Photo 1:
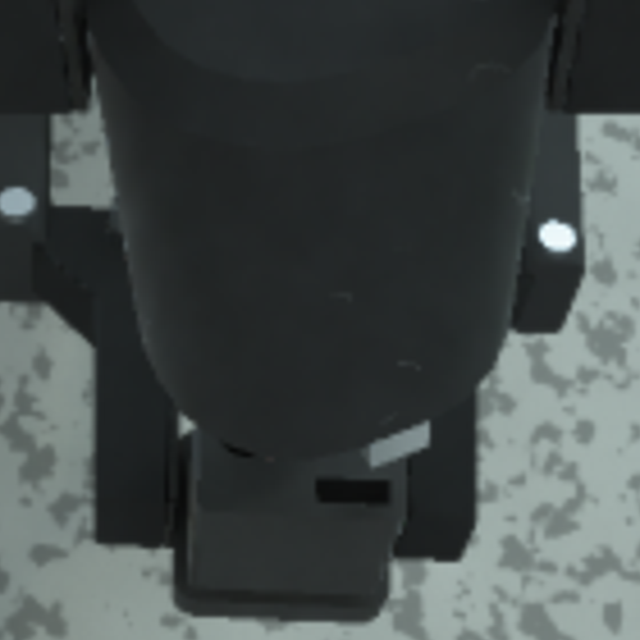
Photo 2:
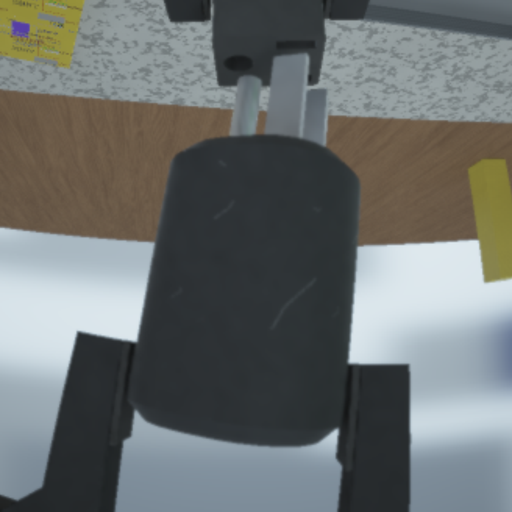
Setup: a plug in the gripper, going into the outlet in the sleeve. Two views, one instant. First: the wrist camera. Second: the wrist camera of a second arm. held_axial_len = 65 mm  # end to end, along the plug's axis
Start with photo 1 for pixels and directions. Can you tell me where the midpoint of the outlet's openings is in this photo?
(303, 433)

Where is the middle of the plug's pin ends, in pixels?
(323, 420)

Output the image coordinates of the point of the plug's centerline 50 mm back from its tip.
(319, 87)

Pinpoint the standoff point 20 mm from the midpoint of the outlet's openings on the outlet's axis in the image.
(328, 329)

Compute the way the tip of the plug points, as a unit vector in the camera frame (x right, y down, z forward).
[0.05, 0.62, 0.79]

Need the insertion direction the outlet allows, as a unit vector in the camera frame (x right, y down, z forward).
[-0.08, 0.60, 0.79]

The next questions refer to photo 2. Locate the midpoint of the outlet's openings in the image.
(268, 63)

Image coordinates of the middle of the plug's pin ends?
(277, 76)

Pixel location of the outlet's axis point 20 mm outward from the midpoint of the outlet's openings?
(271, 158)

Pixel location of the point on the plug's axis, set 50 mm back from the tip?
(244, 342)

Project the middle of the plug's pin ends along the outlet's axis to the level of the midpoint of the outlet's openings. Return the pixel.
(277, 63)

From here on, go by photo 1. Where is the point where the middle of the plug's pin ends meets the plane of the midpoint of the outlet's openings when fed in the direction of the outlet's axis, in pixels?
(319, 435)

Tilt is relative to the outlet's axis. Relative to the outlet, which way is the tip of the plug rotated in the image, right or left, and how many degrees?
Right, 7.5 degrees

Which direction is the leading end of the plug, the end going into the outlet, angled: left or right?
right

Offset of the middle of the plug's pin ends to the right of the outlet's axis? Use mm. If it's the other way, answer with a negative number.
2

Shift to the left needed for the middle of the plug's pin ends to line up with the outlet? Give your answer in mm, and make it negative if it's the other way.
2

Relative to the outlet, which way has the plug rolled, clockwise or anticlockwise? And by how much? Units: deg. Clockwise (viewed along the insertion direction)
Anticlockwise, 22.6°

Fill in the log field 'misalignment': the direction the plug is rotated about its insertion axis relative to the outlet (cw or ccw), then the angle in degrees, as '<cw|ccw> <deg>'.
ccw 22.6

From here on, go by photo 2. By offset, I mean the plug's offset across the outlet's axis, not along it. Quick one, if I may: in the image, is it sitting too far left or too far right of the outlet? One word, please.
right

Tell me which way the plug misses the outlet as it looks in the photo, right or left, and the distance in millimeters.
Right, 2 millimeters

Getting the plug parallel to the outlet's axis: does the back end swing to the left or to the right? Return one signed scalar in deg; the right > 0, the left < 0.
7.5

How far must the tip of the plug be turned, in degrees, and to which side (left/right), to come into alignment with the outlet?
7.5 degrees, left

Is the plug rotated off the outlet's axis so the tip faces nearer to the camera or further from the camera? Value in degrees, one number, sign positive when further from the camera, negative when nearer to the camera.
0.9
